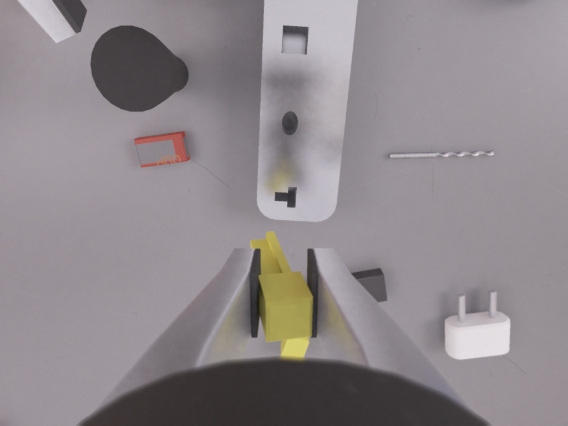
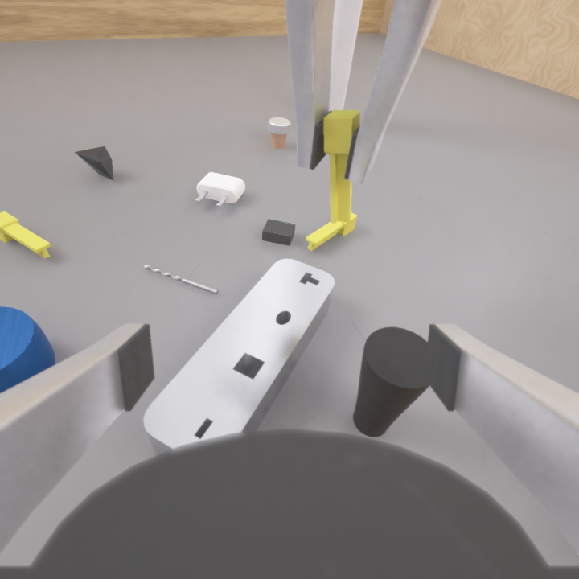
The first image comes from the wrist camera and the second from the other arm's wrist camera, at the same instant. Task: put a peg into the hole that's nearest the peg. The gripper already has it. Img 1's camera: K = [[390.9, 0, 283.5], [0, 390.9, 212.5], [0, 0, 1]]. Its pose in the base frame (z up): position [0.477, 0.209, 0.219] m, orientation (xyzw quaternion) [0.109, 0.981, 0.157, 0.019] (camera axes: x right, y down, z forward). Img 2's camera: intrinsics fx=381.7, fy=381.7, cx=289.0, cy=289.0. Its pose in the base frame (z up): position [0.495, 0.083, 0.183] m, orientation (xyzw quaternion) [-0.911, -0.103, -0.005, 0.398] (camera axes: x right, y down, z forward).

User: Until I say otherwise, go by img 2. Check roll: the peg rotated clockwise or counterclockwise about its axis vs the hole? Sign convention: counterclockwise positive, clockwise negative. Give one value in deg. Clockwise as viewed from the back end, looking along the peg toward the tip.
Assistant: 3
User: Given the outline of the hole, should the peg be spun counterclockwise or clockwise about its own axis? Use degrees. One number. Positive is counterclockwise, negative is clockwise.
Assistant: -3
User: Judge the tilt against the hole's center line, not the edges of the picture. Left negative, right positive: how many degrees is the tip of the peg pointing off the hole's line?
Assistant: 11°
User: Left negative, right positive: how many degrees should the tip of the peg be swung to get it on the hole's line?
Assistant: -11°
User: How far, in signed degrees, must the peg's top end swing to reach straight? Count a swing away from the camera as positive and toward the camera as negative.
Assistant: -5°
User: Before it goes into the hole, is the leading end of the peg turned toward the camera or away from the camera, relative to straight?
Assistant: toward
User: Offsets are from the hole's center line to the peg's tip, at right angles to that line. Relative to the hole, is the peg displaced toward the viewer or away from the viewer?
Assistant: Away from the viewer
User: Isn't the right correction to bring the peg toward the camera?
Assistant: Yes
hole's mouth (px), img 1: [285, 197]
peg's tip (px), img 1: [261, 242]
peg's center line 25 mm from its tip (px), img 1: [272, 270]
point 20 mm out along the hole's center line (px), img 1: [285, 208]
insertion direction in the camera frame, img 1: [0.00, -0.31, 0.95]
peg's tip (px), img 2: [341, 220]
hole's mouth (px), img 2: [310, 280]
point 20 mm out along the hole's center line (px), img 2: [315, 254]
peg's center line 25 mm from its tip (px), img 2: [341, 176]
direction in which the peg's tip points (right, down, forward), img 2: [0.08, 0.80, 0.60]
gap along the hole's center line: 43 mm
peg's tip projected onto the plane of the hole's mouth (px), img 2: [329, 278]
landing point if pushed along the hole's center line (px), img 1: [266, 210]
